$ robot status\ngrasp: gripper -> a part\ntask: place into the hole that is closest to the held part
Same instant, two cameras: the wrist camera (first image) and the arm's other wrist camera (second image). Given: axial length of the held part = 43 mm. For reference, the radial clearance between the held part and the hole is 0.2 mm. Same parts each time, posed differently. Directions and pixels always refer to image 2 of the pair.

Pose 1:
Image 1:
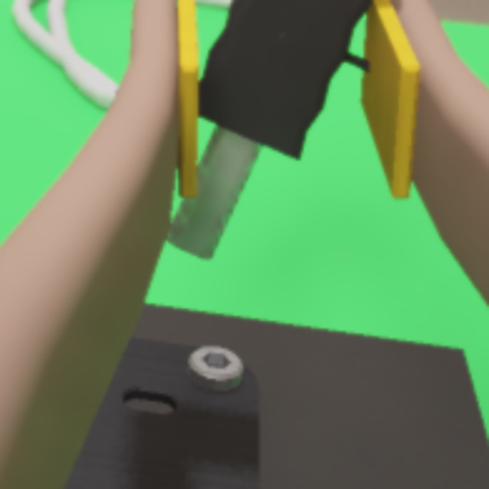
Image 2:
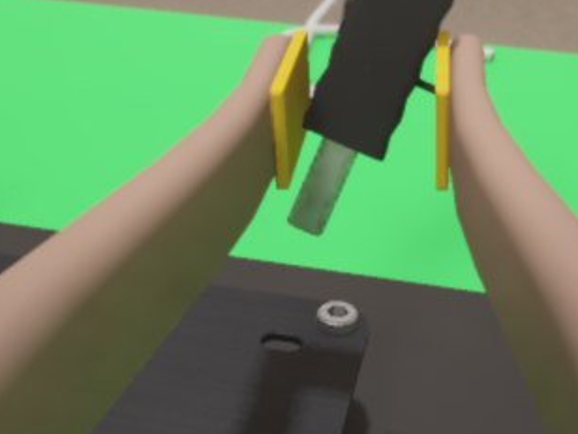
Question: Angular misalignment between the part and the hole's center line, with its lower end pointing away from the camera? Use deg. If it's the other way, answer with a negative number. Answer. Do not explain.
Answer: -9
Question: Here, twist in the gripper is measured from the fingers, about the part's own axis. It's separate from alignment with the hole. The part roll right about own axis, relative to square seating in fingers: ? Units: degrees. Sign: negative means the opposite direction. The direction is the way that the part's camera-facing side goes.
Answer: -1
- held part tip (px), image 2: (304, 227)
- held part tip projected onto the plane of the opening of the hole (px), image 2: (294, 341)
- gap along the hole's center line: 0.0200 m

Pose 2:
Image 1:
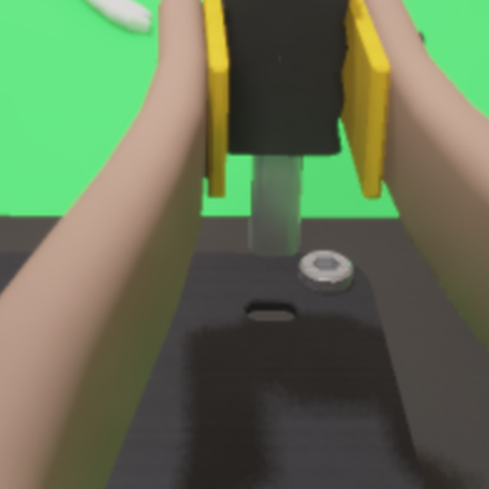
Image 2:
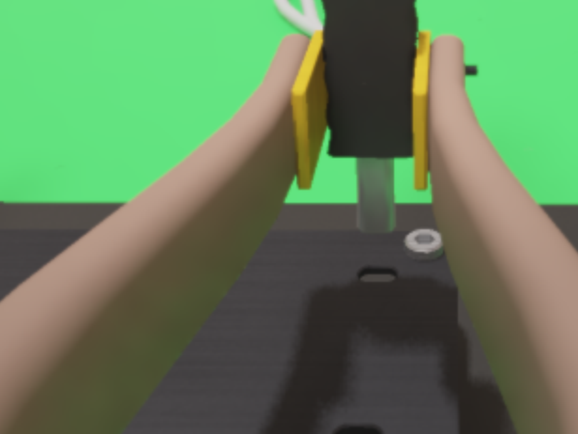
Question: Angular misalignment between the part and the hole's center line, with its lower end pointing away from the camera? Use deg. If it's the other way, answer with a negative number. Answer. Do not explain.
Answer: 0
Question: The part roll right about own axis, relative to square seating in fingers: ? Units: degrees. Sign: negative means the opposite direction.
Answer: 0
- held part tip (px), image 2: (376, 227)
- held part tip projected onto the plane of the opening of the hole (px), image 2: (377, 273)
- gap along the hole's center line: 0.0086 m

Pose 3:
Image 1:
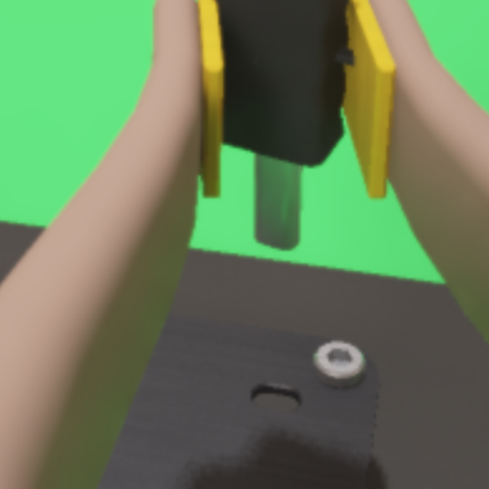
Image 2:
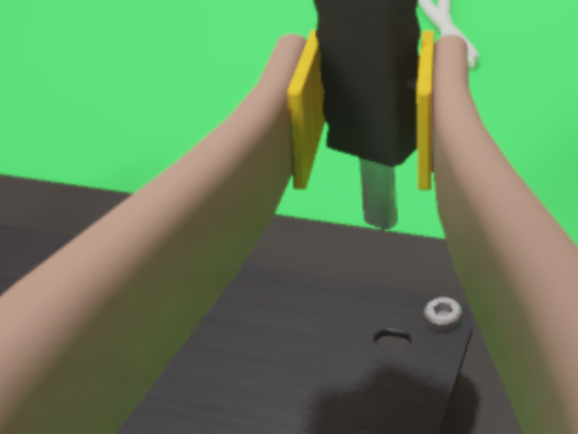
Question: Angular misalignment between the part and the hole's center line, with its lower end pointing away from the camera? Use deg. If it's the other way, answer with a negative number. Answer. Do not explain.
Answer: 0
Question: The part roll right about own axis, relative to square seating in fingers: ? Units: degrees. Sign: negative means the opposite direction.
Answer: -28
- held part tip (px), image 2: (380, 220)
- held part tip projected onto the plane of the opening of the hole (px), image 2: (388, 344)
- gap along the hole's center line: 0.0264 m
